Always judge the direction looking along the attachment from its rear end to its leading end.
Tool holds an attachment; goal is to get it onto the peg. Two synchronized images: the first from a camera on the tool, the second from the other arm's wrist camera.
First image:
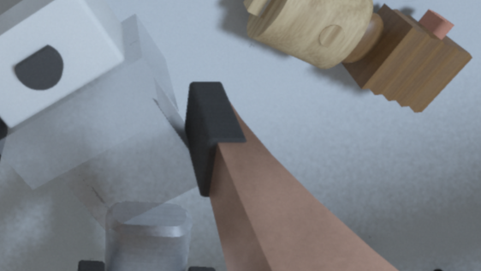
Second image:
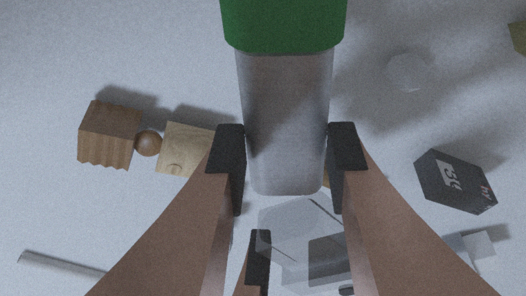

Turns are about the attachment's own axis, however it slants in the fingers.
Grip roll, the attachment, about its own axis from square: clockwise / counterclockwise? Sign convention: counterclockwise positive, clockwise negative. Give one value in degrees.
-2
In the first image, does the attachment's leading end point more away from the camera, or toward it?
Away
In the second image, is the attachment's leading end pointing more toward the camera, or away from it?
Toward
